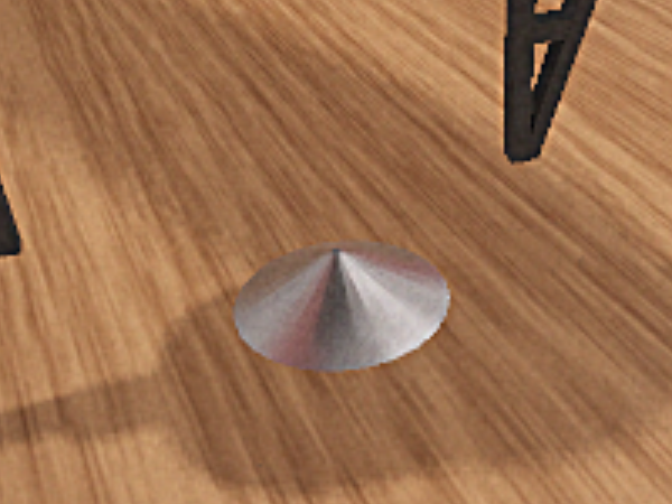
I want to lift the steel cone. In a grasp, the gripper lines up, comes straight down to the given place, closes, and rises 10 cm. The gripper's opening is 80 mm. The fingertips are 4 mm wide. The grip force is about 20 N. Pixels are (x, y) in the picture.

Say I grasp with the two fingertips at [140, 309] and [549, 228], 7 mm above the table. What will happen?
It slips out of the fingers as they lift.
